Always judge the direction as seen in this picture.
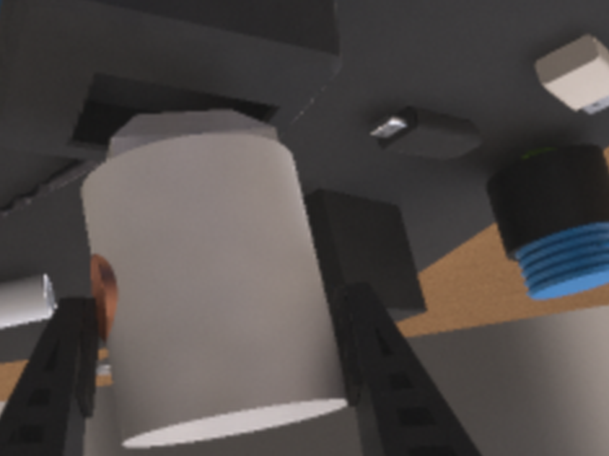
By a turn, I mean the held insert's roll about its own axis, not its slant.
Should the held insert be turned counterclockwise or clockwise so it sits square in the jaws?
counterclockwise
